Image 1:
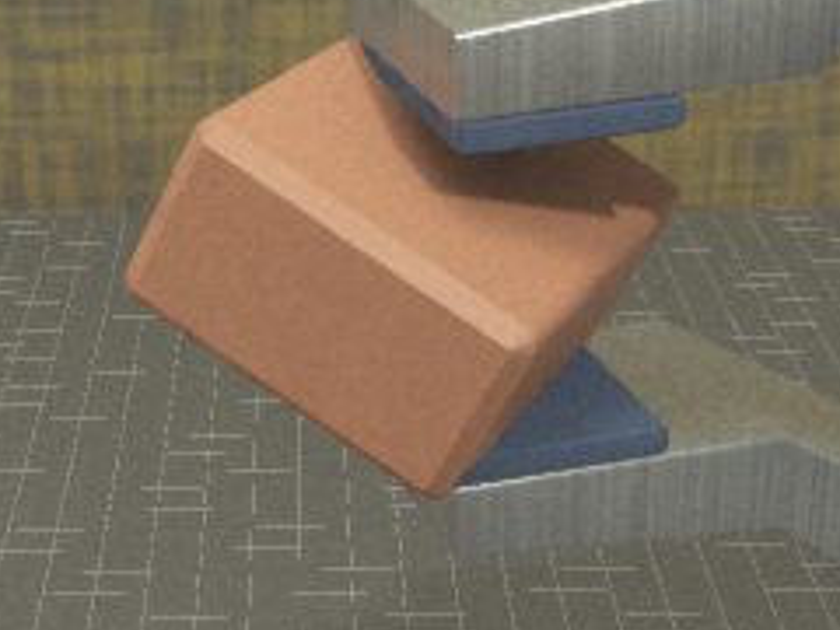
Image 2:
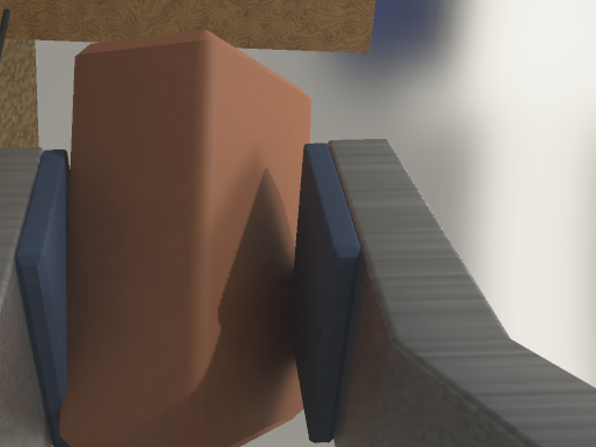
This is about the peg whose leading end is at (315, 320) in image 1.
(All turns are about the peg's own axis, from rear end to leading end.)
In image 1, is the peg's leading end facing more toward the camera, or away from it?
toward
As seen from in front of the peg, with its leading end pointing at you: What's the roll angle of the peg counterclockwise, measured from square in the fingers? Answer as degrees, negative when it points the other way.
-28
